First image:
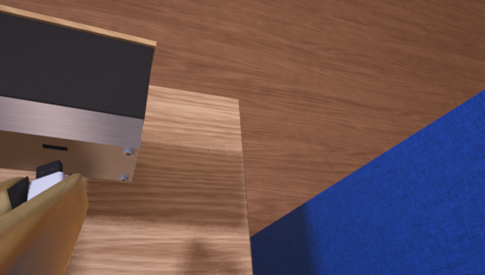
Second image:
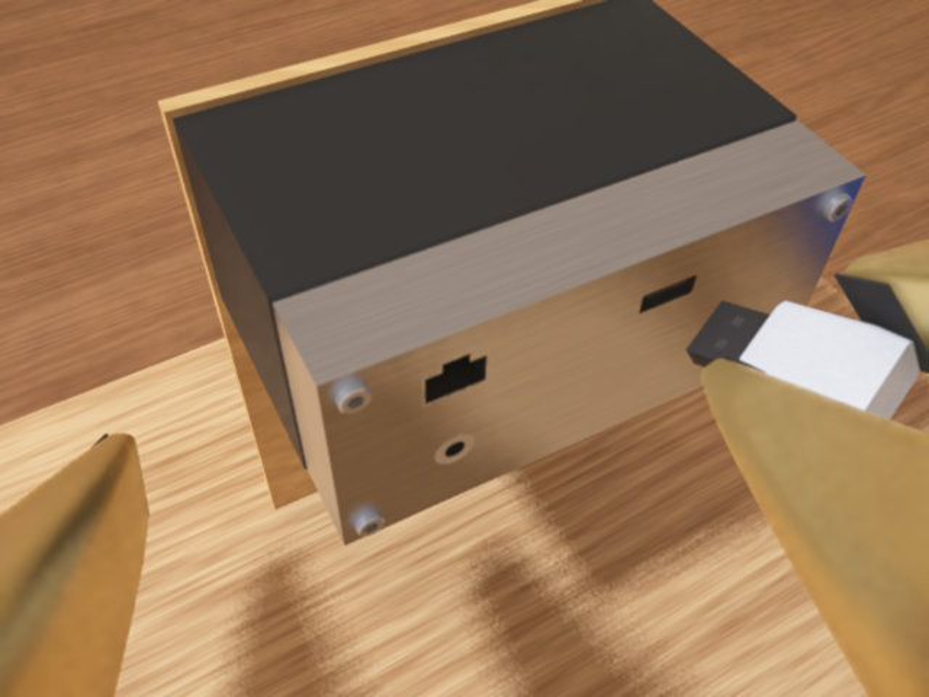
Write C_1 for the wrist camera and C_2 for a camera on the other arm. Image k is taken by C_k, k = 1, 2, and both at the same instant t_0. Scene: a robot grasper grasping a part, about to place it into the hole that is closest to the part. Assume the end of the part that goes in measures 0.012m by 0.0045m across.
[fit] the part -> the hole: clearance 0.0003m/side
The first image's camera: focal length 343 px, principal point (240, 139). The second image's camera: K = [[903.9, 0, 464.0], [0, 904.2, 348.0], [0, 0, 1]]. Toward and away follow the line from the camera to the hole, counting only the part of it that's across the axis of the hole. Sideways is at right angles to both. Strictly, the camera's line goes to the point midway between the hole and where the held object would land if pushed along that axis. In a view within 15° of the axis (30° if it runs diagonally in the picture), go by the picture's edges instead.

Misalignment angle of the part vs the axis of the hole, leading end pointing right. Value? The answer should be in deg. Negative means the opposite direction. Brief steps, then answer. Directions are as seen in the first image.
Leading end at (49, 165)
10 mm back along its center line: (49, 179)
If it were straight, that would be at (45, 183)
The difference has a component of 3.2 px right
At about 2.16 px/mm, that's 3.2 / 2.16 = 1.5 mm
Its rear end leans asin(1.5 / 10) = 9° that way, so its leading end points left
Answer: -9
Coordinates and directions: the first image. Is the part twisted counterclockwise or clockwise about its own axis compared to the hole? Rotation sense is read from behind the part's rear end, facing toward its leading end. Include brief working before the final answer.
Across its leading end, its midline runs from (38, 169) to (61, 162)
Matched to the hole, that would run from (36, 166) to (62, 165)
So it's rolled about 24° counterclockwise
Answer: Counterclockwise
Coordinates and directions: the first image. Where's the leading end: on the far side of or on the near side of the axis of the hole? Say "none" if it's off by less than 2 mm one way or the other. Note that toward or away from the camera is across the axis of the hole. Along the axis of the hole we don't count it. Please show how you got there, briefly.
The first image: leading end at (49, 165), hole at (55, 147)
The second image: leading end at (707, 331), hole at (668, 294)
Let g be the gap along the axis, d the offset away from the first image's camera, and s the offset to the right in the first image
s ≈ -0.3 mm
In the first image it looks 10.2 mm out along the axis: 0.91 g + 0.42 d = 10.2
In the second image it looks 0.6 mm across the axis (right is positive): -0.73 d + 0.68 s = 0.6
Solving: g = 11.7 mm, d = -1.1 mm
Answer: none
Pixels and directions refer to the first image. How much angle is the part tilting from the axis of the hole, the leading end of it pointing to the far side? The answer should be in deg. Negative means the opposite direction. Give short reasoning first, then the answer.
Leading end at (49, 165)
10 mm back along its center line: (49, 179)
If it were straight, that would be at (45, 183)
The difference has a component of 2.8 px to the near side
At about 0.68 px/mm, that's 2.8 / 0.68 = 4.1 mm
Its rear end leans asin(4.1 / 10) = 24° that way, so its leading end points to the far side
Answer: +24
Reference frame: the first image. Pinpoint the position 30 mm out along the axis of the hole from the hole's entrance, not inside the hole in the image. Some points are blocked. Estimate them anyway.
(41, 199)
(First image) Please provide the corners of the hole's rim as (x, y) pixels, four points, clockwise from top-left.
(42, 143), (67, 147), (67, 151), (43, 148)
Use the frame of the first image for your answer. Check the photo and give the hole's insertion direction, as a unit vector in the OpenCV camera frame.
[-0.03, -0.87, 0.49]
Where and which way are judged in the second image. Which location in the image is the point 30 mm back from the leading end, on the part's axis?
(862, 383)
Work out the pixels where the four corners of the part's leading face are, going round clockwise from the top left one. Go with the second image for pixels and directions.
(721, 299), (728, 314), (692, 364), (684, 349)
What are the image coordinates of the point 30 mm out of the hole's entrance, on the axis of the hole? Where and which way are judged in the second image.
(771, 407)
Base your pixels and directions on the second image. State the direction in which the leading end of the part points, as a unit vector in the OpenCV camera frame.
[-0.62, -0.28, 0.73]
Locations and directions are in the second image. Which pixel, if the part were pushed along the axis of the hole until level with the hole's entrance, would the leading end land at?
(668, 290)
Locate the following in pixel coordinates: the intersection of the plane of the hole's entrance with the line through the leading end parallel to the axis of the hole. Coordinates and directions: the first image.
(54, 146)
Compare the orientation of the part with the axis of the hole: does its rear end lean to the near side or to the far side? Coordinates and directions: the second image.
Near side
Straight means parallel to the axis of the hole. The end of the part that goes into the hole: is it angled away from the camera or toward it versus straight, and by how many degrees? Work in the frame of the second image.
Away from the camera, 11°
